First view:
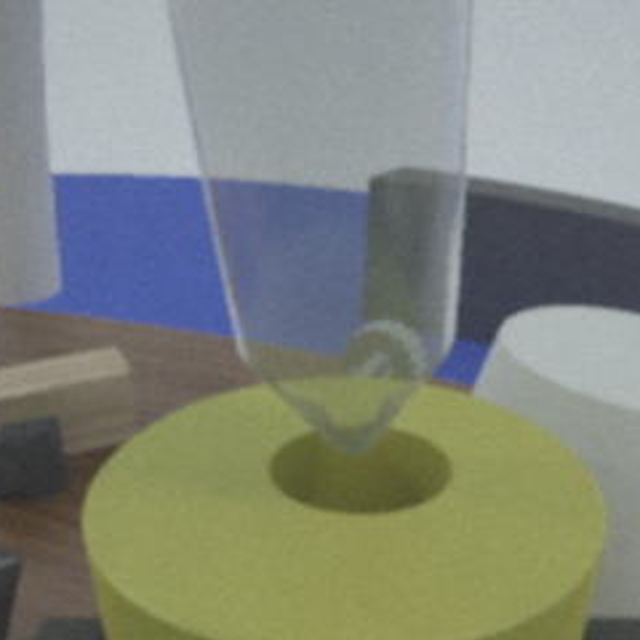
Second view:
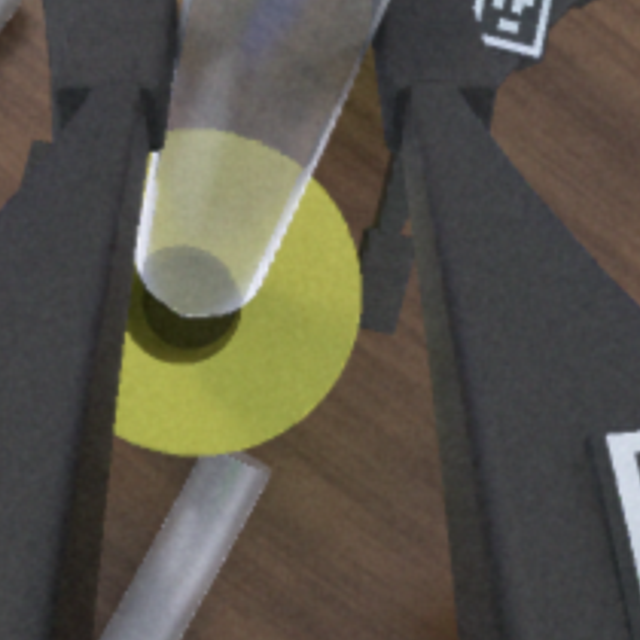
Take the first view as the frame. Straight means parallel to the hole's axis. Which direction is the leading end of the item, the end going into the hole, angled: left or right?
right
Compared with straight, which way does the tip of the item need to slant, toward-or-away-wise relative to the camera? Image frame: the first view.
Toward the camera
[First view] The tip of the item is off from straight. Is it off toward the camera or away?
away
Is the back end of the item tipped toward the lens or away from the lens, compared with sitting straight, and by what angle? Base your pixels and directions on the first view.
Toward the lens, 26°
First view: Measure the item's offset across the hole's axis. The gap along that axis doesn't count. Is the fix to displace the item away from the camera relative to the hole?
Yes
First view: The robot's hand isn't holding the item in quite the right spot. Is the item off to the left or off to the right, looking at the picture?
It's off to the left.
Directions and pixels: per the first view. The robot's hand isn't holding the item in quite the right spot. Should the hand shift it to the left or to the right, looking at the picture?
It should shift it to the right.
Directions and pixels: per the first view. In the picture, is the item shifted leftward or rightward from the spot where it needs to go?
It's shifted leftward.
